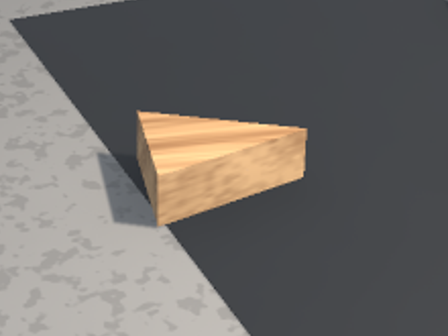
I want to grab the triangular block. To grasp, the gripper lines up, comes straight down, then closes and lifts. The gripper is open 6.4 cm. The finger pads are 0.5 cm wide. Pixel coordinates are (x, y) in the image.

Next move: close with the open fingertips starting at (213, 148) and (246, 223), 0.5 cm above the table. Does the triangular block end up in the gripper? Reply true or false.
true
